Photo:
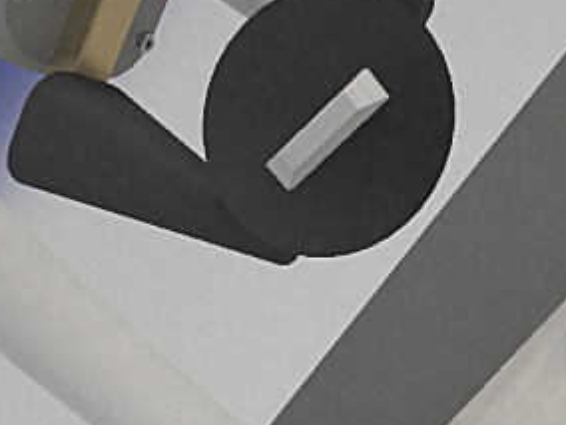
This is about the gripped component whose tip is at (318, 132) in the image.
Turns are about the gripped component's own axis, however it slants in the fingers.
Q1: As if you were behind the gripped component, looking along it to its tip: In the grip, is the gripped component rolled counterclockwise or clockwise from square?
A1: counterclockwise
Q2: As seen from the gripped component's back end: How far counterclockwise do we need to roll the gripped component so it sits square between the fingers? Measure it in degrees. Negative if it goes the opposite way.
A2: -16
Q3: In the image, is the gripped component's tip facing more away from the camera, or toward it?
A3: toward
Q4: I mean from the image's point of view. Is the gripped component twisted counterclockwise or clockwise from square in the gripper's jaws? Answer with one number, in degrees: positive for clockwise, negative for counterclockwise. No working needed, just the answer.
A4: 16
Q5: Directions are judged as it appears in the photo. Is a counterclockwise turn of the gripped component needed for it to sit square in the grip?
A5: yes
